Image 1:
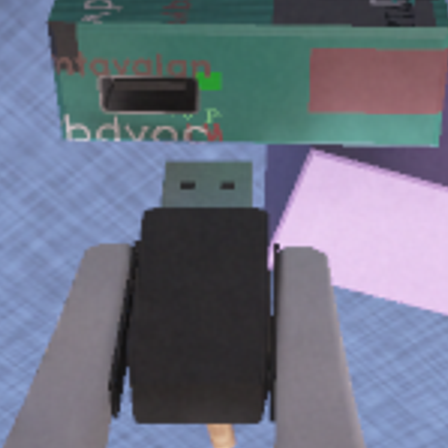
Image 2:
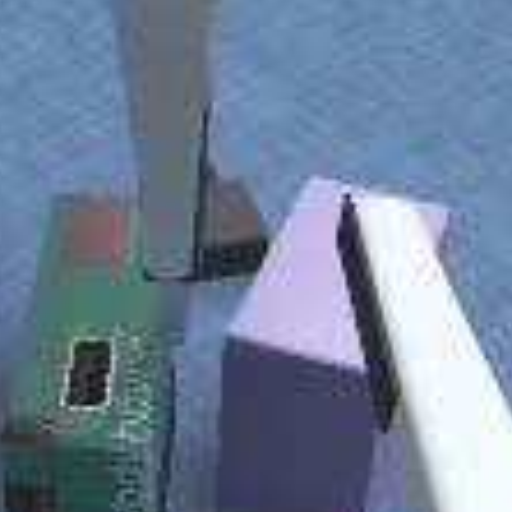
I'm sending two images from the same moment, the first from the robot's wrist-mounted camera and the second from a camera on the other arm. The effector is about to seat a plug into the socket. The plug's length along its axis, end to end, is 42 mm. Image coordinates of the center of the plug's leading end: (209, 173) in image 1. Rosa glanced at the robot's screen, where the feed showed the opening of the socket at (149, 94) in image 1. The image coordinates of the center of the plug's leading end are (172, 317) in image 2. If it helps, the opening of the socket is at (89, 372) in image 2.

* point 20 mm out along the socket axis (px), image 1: (131, 183)
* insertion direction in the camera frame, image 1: [0.02, -0.63, 0.78]
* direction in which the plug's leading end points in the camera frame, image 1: [-0.01, -0.64, 0.77]
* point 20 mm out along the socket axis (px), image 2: (84, 255)
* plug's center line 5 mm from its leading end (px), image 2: (173, 288)
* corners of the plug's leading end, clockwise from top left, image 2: (159, 287), (191, 289), (186, 347), (152, 345)
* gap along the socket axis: 3.4 mm
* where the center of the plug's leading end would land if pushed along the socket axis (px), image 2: (172, 335)
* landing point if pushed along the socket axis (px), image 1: (210, 159)
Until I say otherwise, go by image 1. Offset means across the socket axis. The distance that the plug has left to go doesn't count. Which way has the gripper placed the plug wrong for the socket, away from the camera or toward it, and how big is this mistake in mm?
Away from the camera, 8.9 mm.
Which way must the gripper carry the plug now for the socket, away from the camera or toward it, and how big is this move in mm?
Toward the camera, 8.9 mm.
